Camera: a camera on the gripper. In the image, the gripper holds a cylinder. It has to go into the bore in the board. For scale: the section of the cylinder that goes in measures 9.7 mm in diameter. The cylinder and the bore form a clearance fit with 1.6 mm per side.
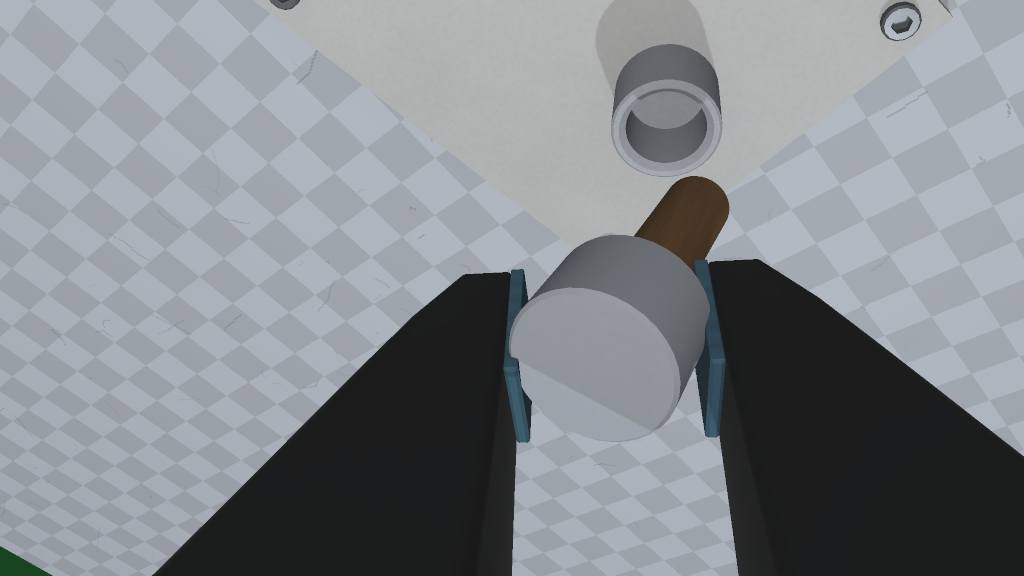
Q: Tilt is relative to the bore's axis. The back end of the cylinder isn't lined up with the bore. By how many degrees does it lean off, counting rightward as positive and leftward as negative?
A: -16°
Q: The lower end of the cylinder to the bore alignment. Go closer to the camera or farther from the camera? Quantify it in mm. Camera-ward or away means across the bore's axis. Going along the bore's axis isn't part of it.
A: closer, 5.3 mm
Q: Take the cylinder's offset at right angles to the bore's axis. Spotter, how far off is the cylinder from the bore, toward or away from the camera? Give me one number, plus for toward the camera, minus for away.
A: -5.3 mm
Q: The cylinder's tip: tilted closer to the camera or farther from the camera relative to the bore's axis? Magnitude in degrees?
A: farther, 11 degrees
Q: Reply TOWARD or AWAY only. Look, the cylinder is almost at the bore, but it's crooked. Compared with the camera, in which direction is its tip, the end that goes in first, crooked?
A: AWAY
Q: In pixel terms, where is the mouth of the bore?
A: (665, 131)
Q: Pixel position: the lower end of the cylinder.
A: (696, 206)
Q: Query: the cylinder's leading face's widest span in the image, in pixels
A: 65 px
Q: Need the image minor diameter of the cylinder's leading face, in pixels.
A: 58 px
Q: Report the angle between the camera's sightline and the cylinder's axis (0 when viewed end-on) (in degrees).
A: 27 degrees
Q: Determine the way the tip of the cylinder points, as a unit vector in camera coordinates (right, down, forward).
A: [0.43, -0.47, 0.77]
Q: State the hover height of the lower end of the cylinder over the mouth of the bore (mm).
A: 13.6 mm
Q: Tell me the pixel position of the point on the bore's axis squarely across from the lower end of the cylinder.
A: (665, 177)
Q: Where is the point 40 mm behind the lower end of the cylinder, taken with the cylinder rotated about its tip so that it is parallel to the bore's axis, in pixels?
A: (704, 406)
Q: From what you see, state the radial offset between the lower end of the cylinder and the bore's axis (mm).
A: 6.9 mm
